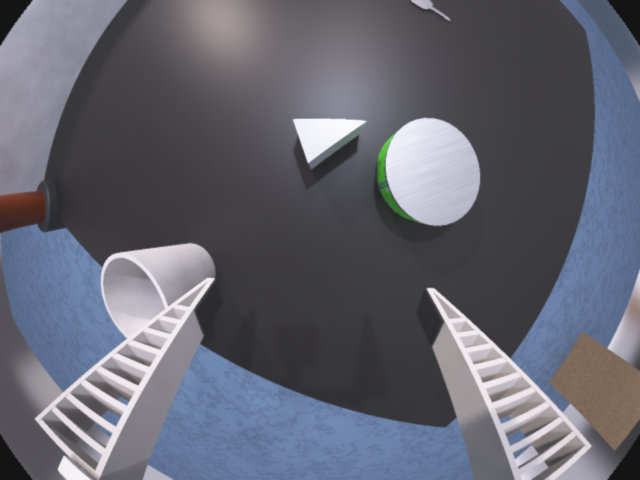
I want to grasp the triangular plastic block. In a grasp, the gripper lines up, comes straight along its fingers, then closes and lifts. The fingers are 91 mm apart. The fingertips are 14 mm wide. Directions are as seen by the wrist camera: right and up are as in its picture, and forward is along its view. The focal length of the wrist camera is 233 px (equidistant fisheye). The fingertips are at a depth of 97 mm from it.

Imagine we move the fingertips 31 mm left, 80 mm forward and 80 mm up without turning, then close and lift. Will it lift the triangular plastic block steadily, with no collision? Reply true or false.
false

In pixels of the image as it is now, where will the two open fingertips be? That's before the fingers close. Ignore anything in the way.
(228, 172) and (338, 173)

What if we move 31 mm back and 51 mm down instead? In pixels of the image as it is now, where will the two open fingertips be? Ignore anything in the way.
(208, 422) and (429, 430)

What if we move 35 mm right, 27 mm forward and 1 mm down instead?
(300, 285) and (452, 287)

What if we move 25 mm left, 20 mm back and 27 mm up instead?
(148, 231) and (382, 242)

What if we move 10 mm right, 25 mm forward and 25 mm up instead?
(254, 237) and (419, 244)

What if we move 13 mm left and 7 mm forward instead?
(202, 287) and (389, 299)

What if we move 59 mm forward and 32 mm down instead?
(256, 317) and (383, 323)

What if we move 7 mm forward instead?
(226, 288) and (414, 297)

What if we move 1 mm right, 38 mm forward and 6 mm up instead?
(246, 268) and (396, 275)
